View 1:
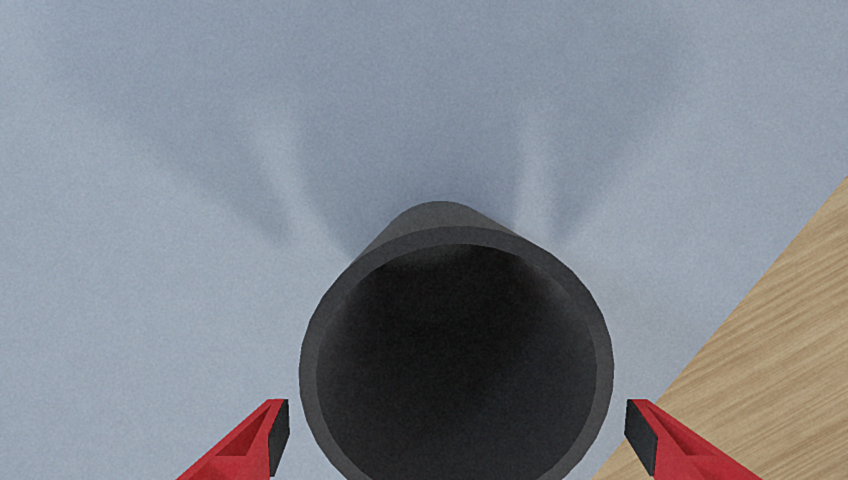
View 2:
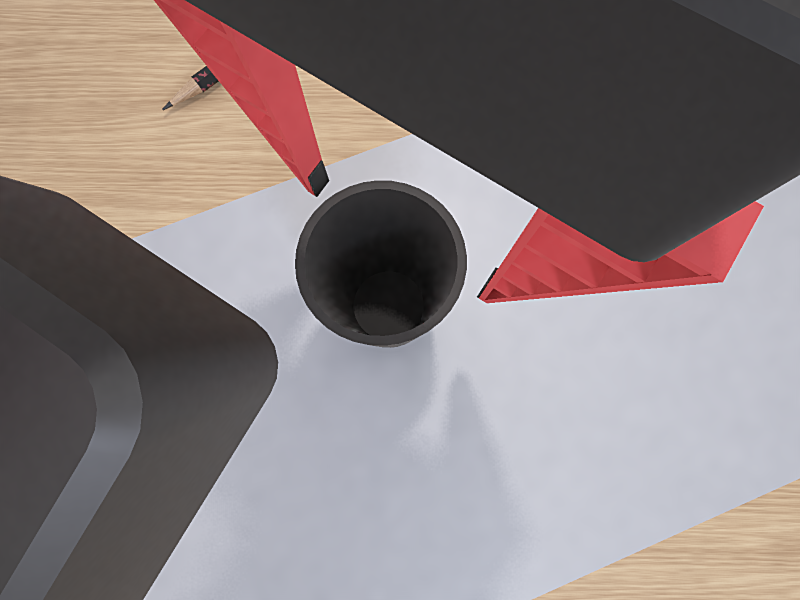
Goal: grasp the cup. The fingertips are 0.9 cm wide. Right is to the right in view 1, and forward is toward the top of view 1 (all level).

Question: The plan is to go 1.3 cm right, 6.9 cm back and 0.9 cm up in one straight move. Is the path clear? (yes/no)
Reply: yes
